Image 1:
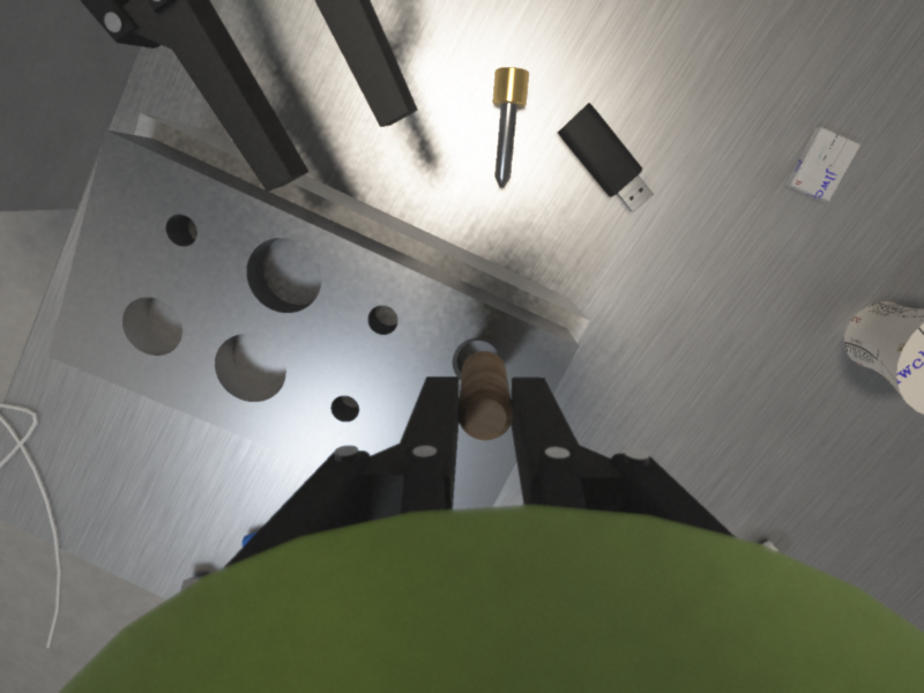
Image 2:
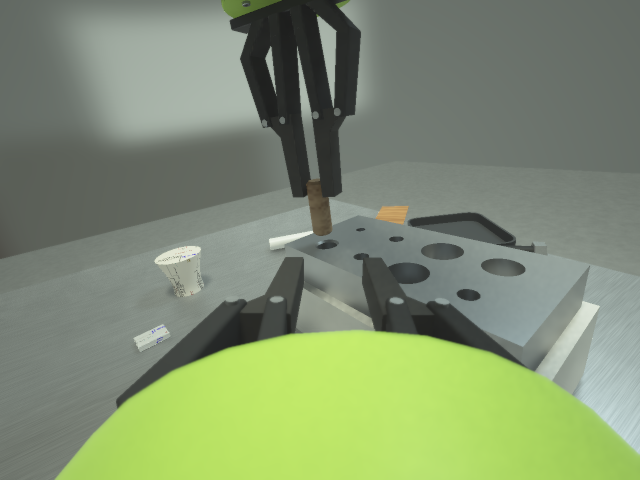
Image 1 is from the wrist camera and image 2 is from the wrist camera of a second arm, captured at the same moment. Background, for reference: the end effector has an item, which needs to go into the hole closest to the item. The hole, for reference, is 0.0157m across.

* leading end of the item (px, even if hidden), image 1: [483, 370]
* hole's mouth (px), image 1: [478, 362]
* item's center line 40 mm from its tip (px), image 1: [485, 415]
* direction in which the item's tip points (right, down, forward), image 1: [0.03, -0.27, 0.96]
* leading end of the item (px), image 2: [323, 233]
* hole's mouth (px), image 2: [326, 244]
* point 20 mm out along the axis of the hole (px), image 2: [323, 220]
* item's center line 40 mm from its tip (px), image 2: [316, 182]
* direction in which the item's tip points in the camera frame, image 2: [0.13, 0.92, 0.37]
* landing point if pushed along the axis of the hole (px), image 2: [324, 244]
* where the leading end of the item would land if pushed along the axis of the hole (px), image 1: [483, 362]
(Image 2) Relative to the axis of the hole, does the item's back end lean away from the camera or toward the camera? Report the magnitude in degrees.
0 deg
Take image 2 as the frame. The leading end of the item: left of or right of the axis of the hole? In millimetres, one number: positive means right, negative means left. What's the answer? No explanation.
-1.7
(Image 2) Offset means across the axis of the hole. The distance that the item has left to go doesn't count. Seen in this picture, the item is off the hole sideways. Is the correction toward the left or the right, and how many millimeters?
Toward the right, 1.7 mm
